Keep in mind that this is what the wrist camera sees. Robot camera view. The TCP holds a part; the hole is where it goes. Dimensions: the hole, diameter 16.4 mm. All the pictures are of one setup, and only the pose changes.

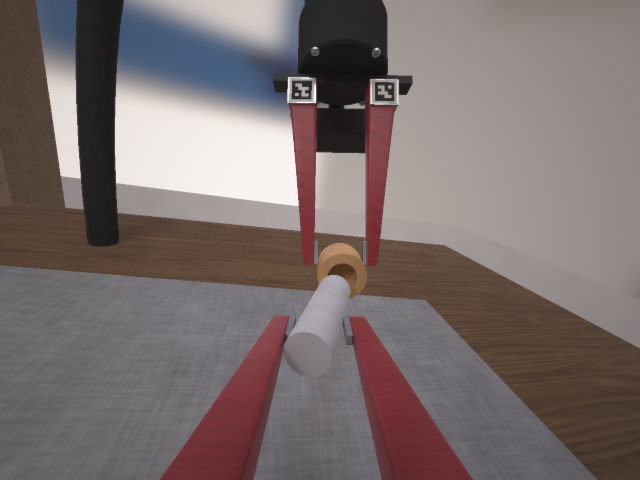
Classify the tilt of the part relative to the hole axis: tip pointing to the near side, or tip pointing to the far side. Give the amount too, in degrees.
Far side, 4°
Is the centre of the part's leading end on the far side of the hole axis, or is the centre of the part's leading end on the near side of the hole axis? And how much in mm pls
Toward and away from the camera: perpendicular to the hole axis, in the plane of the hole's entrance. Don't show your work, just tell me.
Far side, 0.9 mm
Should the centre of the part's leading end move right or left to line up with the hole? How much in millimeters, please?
Right, 5.0 mm
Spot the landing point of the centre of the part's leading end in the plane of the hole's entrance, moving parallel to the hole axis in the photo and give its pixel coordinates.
(333, 280)
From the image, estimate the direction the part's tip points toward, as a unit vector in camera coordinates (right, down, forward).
[0.22, -0.22, 0.95]
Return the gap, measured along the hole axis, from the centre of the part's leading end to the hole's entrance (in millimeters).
12.0 mm

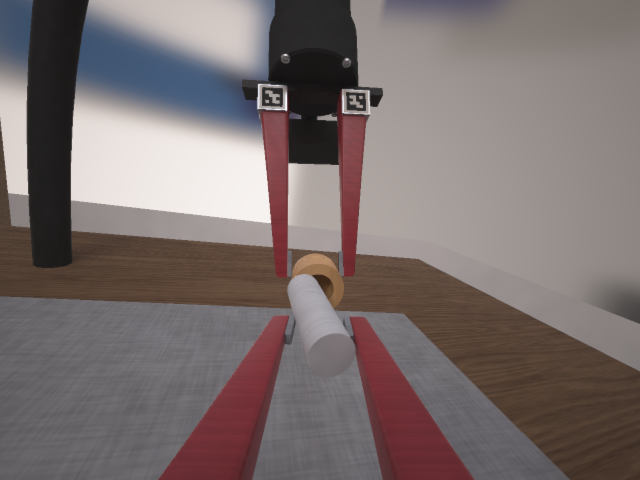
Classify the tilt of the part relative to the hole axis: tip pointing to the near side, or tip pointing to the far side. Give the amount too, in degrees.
Near side, 4°
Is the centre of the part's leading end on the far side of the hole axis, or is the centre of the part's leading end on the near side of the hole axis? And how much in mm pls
Near side, 2.1 mm
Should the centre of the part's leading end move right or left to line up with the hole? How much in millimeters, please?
Right, 7.4 mm
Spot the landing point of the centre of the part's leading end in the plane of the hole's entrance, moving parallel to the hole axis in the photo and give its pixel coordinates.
(302, 287)
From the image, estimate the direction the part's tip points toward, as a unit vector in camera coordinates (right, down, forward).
[-0.25, -0.24, 0.94]
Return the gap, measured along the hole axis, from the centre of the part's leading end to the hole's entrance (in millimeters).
1.5 mm

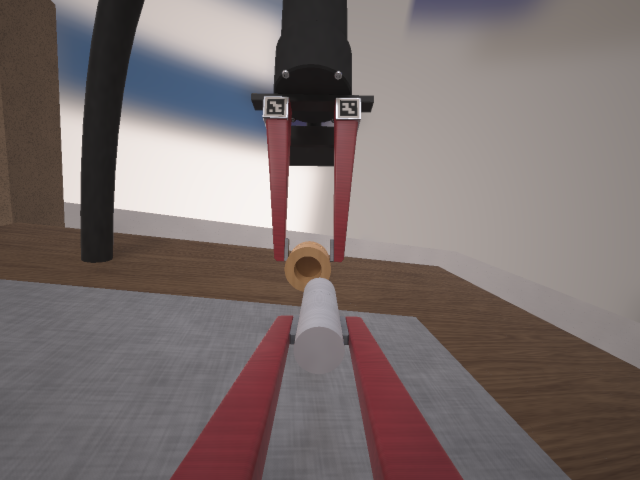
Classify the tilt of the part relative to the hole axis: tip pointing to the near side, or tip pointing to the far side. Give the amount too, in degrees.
0°
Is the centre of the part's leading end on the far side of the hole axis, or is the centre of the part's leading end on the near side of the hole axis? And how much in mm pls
Far side, 5.7 mm
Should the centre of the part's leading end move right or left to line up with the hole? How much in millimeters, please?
Left, 7.6 mm
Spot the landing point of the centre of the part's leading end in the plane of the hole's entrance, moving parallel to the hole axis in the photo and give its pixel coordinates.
(319, 280)
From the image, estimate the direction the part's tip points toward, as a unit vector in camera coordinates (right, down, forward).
[0.00, -0.15, 0.99]
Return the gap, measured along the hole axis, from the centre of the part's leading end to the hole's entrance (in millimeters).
20.9 mm

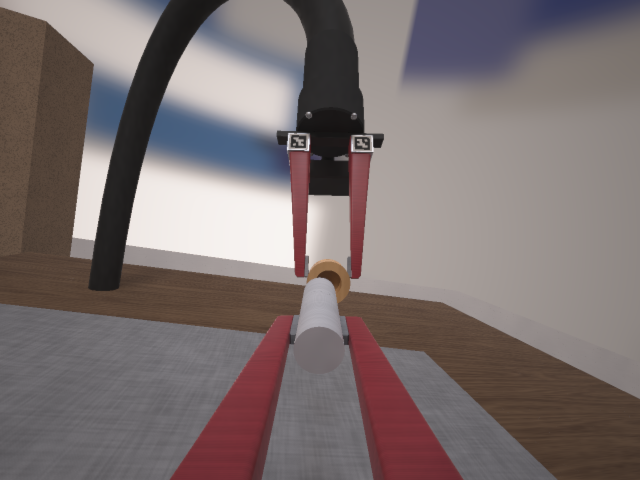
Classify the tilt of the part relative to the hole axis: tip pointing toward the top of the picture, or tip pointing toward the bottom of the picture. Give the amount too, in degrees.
Up, 9°
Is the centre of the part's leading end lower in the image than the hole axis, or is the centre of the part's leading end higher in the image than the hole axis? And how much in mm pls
0.0 mm
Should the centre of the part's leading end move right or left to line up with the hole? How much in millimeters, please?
Right, 5.4 mm
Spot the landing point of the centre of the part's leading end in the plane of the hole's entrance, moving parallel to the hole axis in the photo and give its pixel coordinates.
(319, 283)
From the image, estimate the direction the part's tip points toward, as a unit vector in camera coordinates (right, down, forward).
[0.00, -0.15, 0.99]
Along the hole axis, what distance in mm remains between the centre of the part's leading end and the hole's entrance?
Can't tell exactly from nearly end-on: probably 20 to 37 mm. A side view would help.

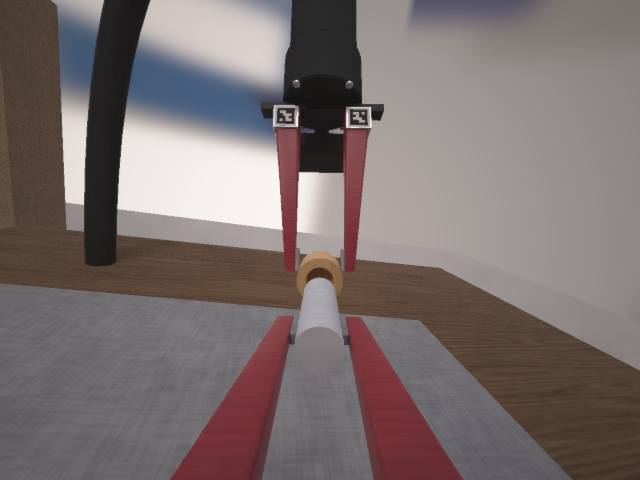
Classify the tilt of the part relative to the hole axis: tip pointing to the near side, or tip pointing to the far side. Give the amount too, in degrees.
0°
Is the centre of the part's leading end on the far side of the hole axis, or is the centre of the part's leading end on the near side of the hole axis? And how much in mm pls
0.0 mm
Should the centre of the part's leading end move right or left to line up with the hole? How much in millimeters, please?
0.0 mm
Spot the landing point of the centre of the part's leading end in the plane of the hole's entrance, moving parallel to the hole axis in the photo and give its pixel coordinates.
(319, 281)
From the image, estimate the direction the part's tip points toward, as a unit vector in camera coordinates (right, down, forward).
[0.00, -0.15, 0.99]
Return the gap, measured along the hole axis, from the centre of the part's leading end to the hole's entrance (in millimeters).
19.4 mm

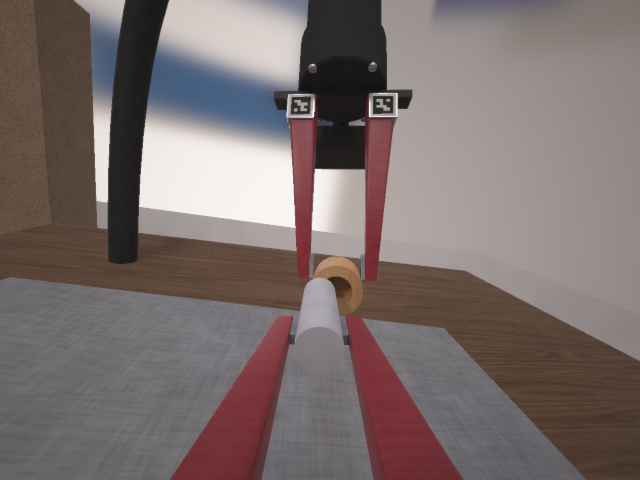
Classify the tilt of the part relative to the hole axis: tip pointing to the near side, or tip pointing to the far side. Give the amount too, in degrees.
Far side, 1°
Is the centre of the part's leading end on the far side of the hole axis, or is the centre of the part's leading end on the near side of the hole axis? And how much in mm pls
Far side, 1.2 mm
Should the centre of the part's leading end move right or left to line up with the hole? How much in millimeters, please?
Right, 8.4 mm
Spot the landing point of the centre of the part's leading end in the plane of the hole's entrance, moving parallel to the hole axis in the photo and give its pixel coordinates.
(319, 291)
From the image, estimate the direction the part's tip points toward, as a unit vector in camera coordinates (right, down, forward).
[0.00, -0.15, 0.99]
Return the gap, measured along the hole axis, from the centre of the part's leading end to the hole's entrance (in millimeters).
1.5 mm

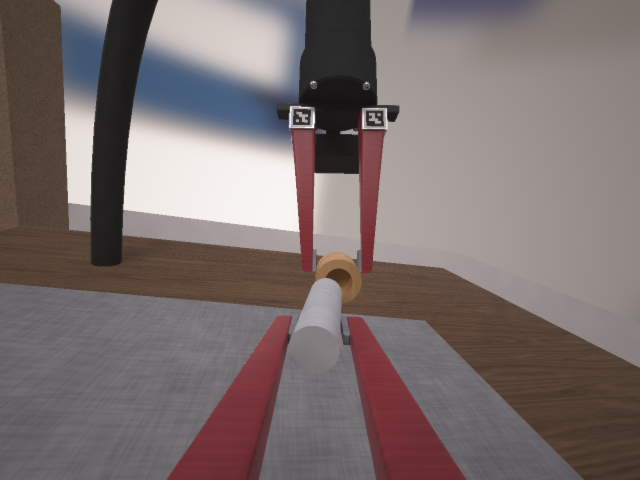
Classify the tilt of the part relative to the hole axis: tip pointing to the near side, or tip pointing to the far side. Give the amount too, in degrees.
Far side, 1°
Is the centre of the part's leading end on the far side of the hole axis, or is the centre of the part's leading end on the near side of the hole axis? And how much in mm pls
Near side, 1.6 mm
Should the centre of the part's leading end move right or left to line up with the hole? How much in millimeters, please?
Right, 7.6 mm
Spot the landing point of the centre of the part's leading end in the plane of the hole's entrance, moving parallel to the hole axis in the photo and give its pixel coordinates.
(325, 281)
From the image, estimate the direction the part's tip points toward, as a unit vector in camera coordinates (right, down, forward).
[0.10, -0.14, 0.99]
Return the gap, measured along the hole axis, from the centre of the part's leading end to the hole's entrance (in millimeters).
19.7 mm

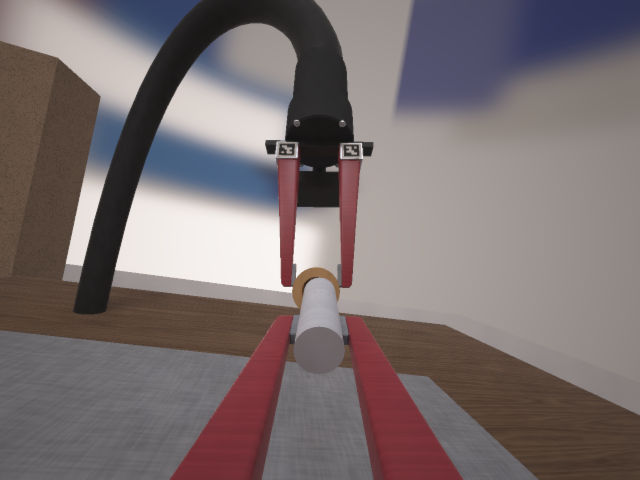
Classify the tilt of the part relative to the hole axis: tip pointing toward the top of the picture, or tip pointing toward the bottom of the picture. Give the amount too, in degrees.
Up, 14°
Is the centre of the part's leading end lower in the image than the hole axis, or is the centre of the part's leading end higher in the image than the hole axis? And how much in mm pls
Higher, 0.8 mm
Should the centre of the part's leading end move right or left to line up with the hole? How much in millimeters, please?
Left, 2.1 mm
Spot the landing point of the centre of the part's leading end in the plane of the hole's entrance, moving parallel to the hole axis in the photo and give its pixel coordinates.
(319, 289)
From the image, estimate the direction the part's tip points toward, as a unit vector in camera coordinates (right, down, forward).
[0.00, -0.15, 0.99]
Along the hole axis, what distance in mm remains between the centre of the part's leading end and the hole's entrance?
Can't tell exactly from nearly end-on: probably 8 to 24 mm. A side view would help.
